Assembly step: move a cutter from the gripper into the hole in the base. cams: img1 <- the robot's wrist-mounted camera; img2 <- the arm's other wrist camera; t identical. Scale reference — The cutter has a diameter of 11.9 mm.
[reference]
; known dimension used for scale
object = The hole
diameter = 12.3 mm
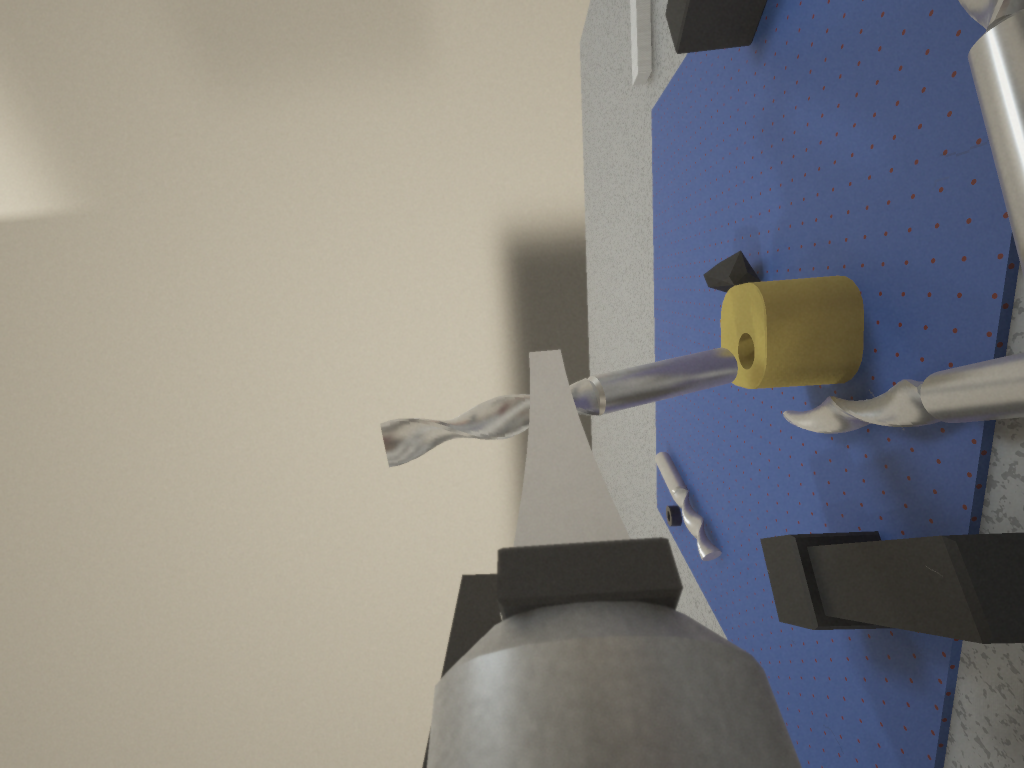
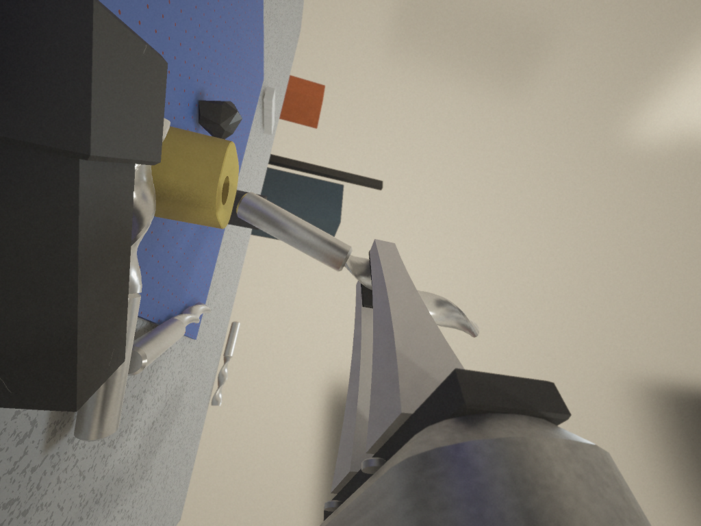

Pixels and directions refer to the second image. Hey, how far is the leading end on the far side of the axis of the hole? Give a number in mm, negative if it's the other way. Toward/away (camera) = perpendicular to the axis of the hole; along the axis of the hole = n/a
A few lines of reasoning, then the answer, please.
The second image: leading end at (243, 203), hole at (225, 190)
The first image: leading end at (726, 365), hole at (746, 351)
Let g be the gap along the axis, d the offset away from the second image's camera, and s the offset downward in the second image
s ≈ 3.7 mm
In the second image it looks 7.4 mm out along the axis: 0.98 g + 0.2 d = 7.4
In the first image it looks 4.0 mm across the axis (down is positive): -0.95 d - 0.32 s = 4.0
Solving: g = 8.7 mm, d = -5.5 mm
=> -5.5
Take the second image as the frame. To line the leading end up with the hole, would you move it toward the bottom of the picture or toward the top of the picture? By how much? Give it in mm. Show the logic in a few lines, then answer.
Leading end at (243, 203), hole at (225, 190)
Gap along the axis ≈ 8.7 mm
Pushed straight in, it lands at (221, 199)
Its miss has a component of 9.1 px toward the bottom of the picture
Scale that way ≈ 2.43 px/mm
Offset = 9.1 / 2.43 = 3.7 mm
=> Up, 3.7 mm
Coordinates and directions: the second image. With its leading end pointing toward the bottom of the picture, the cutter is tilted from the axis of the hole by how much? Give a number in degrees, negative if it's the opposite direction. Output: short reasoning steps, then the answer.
Leading end at (243, 203)
50 mm back along its center line: (349, 261)
If it were straight, that would be at (358, 227)
The difference has a component of 33.9 px toward the bottom of the picture
At about 2.32 px/mm, that's 33.9 / 2.32 = 14.6 mm
Its tail end leans asin(14.6 / 50) = 17° that way, so its leading end points toward the top of the picture
=> -17
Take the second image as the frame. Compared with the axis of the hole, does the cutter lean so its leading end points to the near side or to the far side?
Far side
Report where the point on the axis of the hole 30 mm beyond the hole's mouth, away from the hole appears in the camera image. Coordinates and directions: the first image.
(654, 357)
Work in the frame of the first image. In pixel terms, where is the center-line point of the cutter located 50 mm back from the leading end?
(589, 397)
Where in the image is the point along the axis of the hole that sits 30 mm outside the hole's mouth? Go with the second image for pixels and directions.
(296, 205)
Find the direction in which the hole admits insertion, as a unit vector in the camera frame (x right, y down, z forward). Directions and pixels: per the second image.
[-0.96, -0.17, -0.21]
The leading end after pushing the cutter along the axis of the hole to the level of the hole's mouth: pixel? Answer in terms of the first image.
(754, 363)
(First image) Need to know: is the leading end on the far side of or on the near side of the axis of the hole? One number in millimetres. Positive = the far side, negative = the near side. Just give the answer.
-5.3
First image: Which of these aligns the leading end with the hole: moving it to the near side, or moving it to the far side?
Far side
